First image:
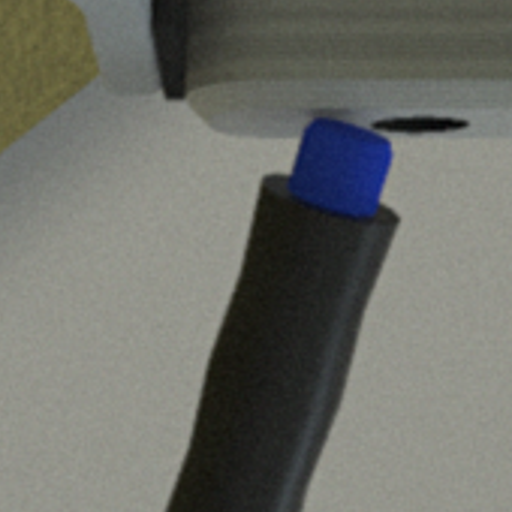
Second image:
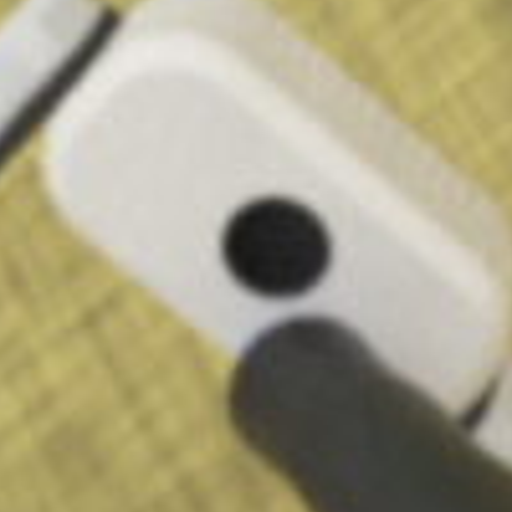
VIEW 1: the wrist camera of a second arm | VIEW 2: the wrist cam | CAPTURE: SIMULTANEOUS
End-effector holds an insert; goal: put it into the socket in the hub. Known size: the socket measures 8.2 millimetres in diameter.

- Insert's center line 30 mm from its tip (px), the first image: (246, 474)
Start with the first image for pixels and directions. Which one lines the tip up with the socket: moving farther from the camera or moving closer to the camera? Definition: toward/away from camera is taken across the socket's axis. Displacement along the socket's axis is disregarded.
Farther
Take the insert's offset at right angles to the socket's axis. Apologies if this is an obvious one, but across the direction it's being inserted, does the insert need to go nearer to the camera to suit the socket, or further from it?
further
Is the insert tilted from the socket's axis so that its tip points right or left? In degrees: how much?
Right, 18°
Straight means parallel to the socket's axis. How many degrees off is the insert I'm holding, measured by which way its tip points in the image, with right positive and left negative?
18°
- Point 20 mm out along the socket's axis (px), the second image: (238, 357)
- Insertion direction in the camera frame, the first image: [0.00, -1.00, 0.06]
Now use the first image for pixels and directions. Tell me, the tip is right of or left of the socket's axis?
Left
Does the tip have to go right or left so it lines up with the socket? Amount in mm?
Right, 5.3 mm
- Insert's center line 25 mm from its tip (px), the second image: (401, 484)
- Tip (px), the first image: (352, 130)
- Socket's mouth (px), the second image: (276, 248)
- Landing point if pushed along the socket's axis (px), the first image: (352, 111)
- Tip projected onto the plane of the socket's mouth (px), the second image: (280, 357)
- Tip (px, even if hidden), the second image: (278, 366)
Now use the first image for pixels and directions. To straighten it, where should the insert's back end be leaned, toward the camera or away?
It should be leaned toward the camera.
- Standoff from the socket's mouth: 1.5 mm
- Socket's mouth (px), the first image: (419, 125)
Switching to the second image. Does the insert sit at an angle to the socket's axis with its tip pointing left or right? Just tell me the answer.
Left
